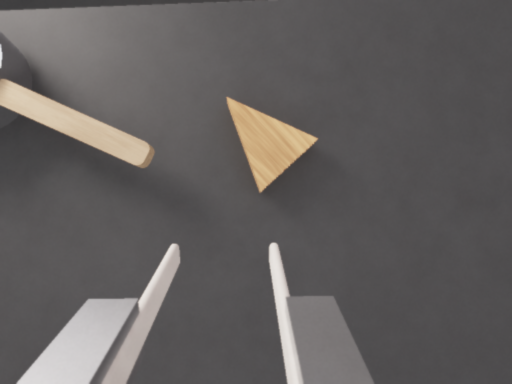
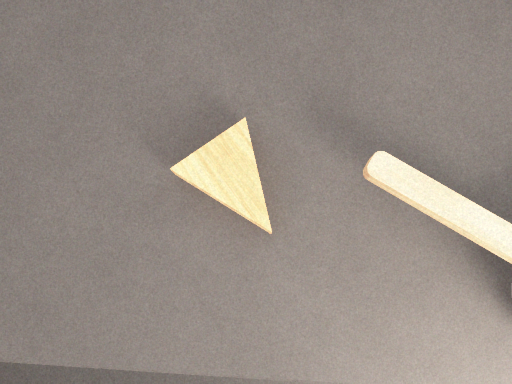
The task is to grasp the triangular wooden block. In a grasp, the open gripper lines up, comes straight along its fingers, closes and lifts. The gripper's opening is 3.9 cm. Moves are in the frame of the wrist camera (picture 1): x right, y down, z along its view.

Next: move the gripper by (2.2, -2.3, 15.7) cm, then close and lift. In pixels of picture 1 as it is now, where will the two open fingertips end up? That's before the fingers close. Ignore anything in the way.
(244, 196) and (284, 196)

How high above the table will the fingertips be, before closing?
1.1 cm

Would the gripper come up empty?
Yes

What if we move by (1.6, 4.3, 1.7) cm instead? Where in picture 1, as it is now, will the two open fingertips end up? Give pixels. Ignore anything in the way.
(220, 333) and (299, 332)

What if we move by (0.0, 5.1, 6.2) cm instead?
(205, 312) and (265, 311)
